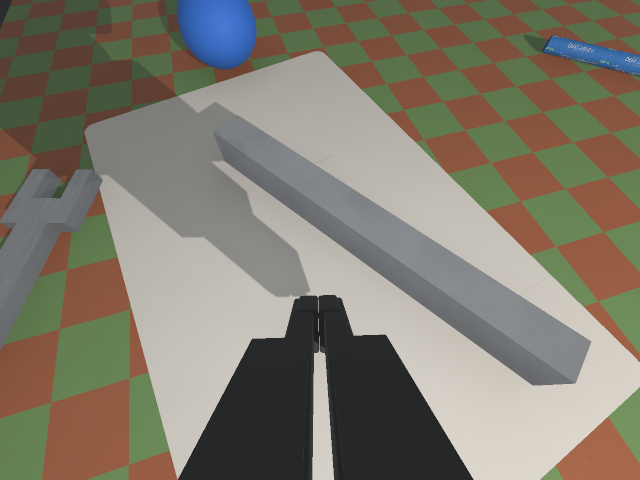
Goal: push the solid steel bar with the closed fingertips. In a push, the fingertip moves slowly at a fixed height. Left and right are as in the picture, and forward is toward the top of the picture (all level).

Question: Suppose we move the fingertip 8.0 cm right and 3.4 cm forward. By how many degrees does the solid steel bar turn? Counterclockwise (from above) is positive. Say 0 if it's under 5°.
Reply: 16
